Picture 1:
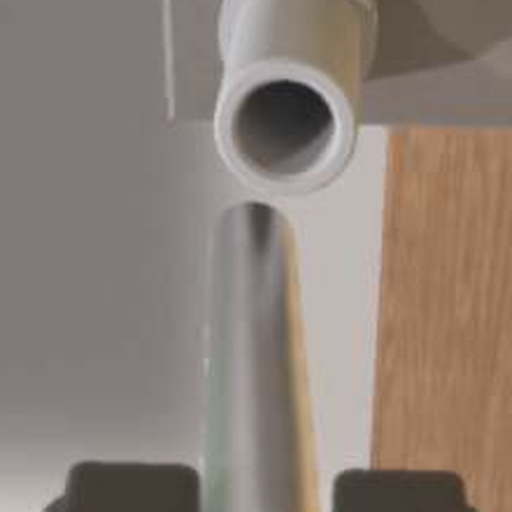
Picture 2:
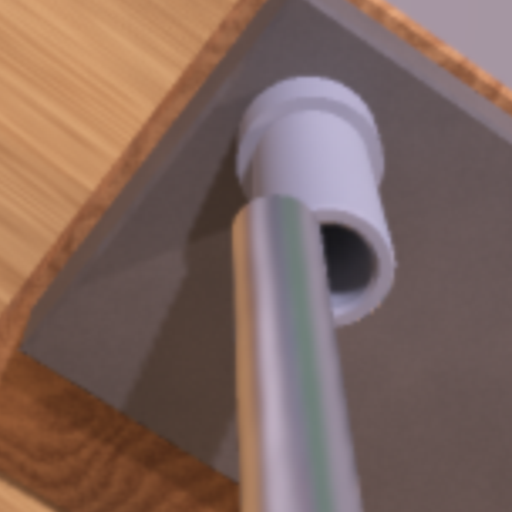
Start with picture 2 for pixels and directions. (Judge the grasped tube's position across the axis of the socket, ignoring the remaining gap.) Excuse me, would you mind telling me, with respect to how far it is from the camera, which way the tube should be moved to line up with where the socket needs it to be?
Farther from the camera
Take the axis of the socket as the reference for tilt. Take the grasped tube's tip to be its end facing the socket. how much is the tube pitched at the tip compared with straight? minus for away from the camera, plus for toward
+6°
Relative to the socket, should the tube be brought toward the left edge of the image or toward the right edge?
It should be brought toward the right edge.
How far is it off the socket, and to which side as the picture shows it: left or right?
4.8 mm to the left
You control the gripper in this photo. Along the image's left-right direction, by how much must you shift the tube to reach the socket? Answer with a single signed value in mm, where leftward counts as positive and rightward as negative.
-4.8 mm
